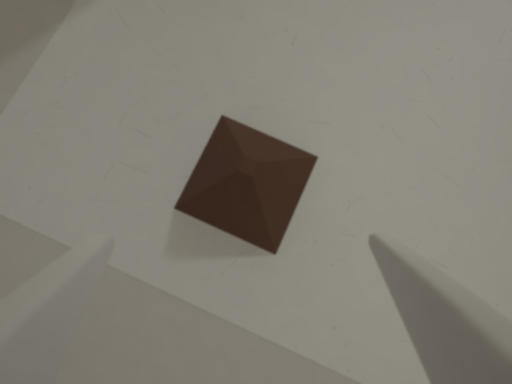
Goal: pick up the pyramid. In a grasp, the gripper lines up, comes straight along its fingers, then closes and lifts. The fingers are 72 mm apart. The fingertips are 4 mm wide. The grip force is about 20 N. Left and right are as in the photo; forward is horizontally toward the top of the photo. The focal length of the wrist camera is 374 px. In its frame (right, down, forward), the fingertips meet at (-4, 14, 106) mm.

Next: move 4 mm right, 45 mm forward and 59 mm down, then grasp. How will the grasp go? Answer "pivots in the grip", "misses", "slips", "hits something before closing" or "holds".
slips
